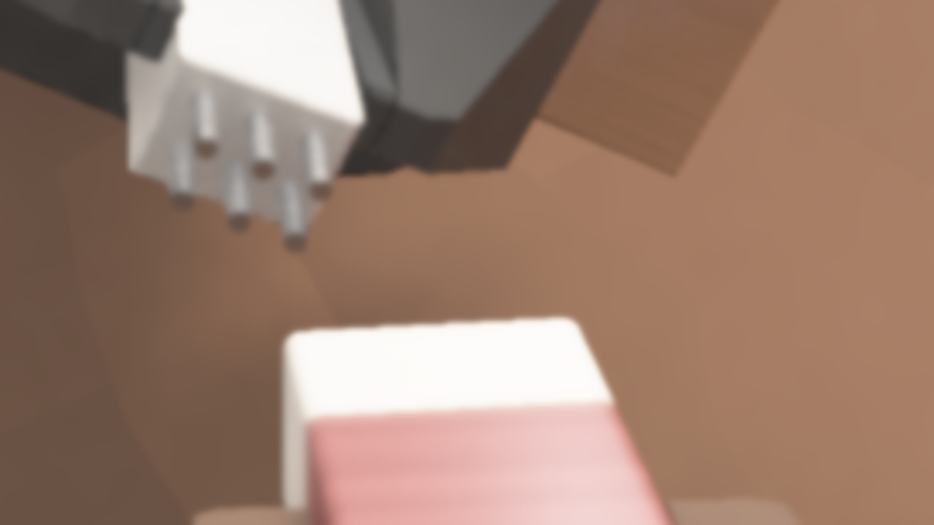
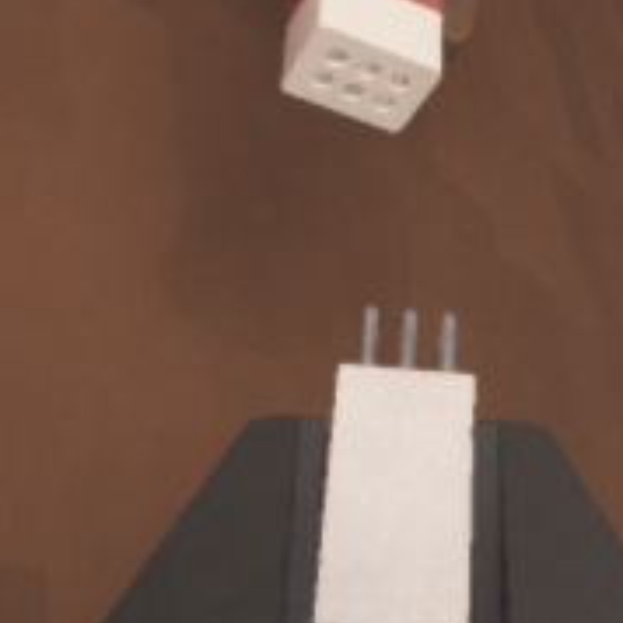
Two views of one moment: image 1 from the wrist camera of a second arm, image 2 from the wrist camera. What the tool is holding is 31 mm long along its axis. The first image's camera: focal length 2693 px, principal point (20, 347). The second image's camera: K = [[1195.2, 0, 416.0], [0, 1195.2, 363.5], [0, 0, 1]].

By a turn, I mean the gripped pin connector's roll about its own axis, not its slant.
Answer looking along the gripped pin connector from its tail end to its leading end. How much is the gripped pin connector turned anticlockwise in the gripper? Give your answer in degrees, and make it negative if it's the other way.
-3
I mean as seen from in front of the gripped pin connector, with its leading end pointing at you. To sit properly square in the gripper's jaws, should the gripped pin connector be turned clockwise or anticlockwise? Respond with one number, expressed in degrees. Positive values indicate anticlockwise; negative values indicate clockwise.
-3
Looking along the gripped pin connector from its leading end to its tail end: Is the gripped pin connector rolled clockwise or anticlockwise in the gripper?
anticlockwise
